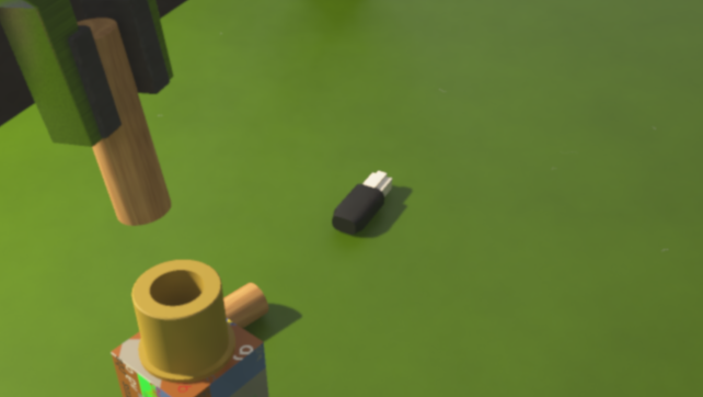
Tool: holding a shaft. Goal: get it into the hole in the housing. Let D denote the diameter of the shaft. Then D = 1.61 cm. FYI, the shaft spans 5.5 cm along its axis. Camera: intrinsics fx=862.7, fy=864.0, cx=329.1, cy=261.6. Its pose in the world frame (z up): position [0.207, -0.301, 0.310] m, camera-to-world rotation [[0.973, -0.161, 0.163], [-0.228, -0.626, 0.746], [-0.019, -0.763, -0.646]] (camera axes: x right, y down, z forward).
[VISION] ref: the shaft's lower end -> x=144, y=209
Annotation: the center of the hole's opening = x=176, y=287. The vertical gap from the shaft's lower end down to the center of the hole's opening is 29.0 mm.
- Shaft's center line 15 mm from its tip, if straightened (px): x=136, y=166
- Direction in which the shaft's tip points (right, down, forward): [0.14, 0.78, 0.60]
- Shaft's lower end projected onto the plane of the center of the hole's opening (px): x=159, y=283

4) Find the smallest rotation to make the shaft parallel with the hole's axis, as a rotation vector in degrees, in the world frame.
[4, 6, 0]

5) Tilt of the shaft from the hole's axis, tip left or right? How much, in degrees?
Right, 6 deg

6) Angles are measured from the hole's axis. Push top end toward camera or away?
toward
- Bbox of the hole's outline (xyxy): [149, 269, 204, 306]
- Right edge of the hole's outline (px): x=204, y=282

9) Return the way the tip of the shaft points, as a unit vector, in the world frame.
[0.11, -0.07, -0.99]

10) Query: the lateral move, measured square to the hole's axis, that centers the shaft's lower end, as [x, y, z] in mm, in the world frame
[5.3, -3.2, 0.0]

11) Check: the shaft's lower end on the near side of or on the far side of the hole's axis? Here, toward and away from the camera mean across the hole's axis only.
Far side

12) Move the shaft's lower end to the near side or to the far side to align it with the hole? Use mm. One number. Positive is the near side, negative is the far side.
3

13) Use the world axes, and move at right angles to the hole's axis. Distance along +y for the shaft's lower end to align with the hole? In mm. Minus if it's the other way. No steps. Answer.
-3
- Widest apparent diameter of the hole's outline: 55 px
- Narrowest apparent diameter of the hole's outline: 36 px

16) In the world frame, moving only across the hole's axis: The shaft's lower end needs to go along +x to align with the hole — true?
Yes
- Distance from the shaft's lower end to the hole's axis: 6 mm
